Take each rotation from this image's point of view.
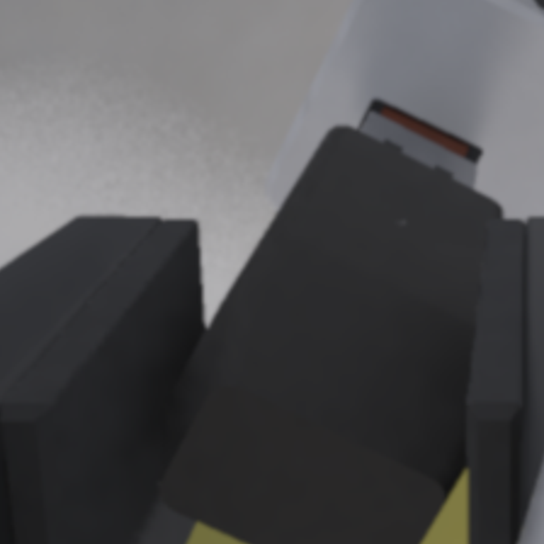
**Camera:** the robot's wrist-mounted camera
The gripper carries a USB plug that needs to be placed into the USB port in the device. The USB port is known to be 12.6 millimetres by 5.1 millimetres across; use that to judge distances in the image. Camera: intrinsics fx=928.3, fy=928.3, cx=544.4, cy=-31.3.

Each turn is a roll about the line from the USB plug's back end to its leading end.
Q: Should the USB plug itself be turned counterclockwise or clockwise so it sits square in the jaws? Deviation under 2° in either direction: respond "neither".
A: Counterclockwise

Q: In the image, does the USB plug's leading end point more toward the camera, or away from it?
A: Away

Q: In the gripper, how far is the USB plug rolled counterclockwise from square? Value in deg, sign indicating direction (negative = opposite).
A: -29
